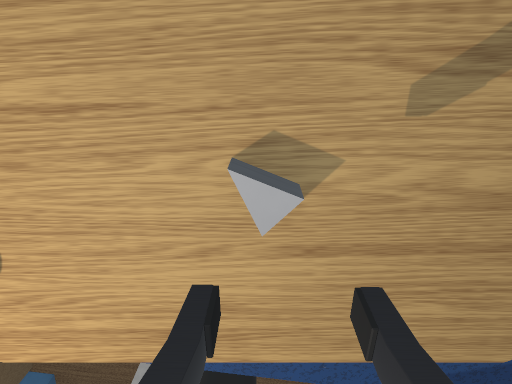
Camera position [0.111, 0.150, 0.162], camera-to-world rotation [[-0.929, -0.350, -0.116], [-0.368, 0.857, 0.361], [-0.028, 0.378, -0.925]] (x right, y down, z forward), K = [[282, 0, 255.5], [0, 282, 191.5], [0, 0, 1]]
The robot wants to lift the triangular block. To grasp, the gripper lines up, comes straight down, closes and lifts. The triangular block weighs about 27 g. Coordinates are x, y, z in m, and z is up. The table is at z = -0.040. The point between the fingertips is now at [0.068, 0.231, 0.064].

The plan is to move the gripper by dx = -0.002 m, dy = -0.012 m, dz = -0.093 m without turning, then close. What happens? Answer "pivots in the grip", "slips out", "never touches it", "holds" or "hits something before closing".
hits something before closing

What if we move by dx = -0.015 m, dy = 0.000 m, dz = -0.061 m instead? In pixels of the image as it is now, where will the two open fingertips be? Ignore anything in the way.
[255, 237] and [344, 238]

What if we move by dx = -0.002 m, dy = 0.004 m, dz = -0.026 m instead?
[228, 270] and [337, 272]

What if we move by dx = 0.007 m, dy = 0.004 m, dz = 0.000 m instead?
[202, 302] and [332, 304]

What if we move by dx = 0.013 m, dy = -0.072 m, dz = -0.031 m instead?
[254, 124] and [385, 124]
